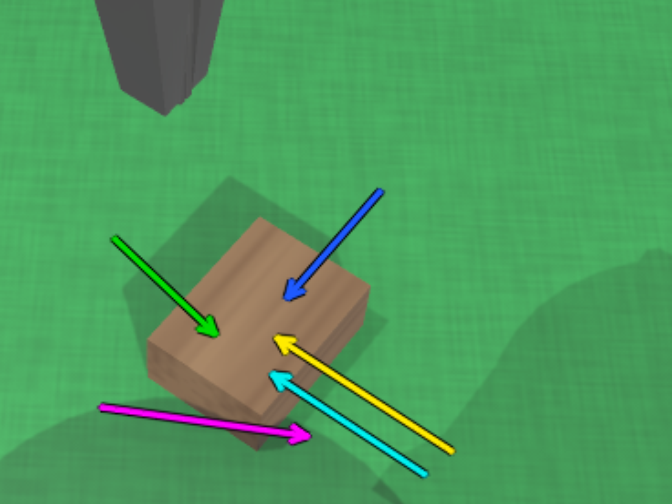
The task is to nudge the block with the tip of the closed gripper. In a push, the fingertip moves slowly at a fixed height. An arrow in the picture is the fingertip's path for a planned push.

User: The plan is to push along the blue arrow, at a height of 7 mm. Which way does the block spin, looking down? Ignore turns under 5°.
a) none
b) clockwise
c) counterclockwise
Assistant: a
